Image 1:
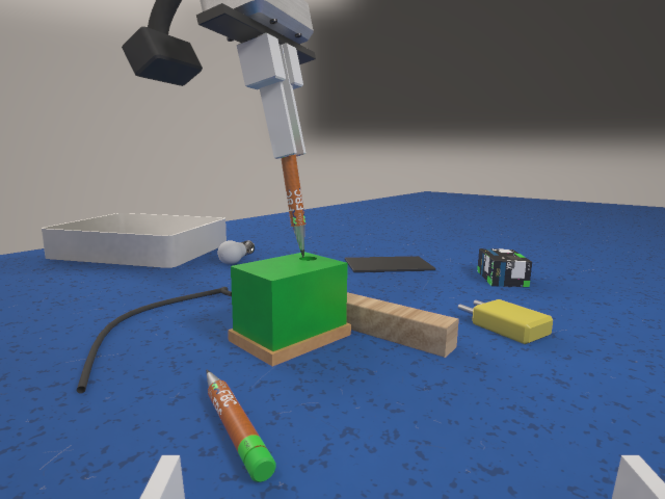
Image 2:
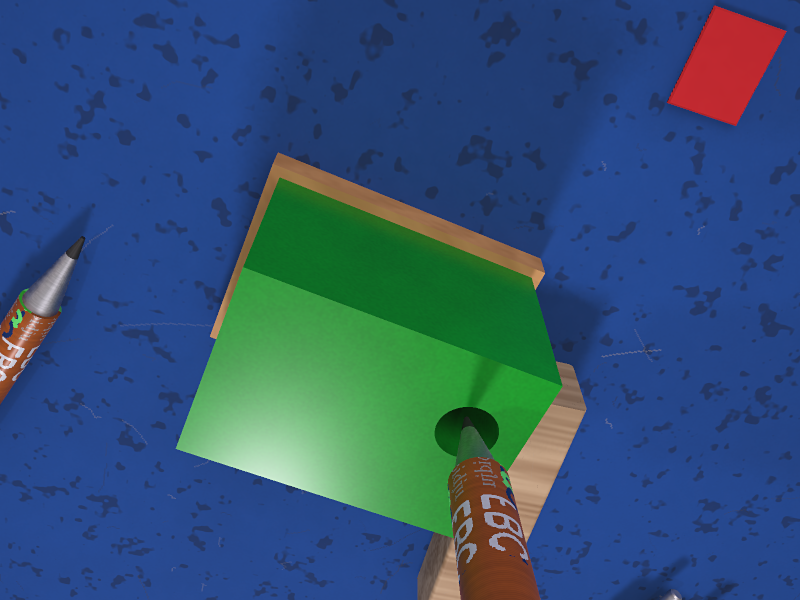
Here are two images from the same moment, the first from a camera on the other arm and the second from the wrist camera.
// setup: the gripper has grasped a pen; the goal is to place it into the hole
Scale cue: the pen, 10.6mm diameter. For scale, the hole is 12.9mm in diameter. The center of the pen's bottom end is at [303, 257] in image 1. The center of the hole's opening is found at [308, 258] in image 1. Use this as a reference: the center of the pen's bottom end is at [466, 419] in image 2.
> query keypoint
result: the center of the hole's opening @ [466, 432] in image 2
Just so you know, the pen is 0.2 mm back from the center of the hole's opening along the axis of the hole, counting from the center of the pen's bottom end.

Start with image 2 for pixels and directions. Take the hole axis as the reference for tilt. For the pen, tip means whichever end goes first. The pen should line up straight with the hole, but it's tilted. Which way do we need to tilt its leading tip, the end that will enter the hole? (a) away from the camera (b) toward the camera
b
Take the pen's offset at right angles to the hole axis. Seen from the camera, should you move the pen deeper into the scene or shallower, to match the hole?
Deeper
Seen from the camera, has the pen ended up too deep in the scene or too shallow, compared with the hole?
Too shallow
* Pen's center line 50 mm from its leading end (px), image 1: [292, 187]
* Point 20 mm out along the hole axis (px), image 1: [308, 230]
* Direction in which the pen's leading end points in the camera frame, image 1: [0.14, 0.98, 0.13]
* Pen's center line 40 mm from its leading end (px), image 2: [490, 546]
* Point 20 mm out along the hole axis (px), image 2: [473, 504]
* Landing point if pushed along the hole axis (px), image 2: [466, 418]
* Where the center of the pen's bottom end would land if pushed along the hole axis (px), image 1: [303, 258]
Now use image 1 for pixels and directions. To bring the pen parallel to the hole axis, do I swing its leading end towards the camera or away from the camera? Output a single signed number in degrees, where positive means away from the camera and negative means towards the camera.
5
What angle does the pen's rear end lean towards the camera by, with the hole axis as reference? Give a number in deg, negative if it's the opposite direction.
-5
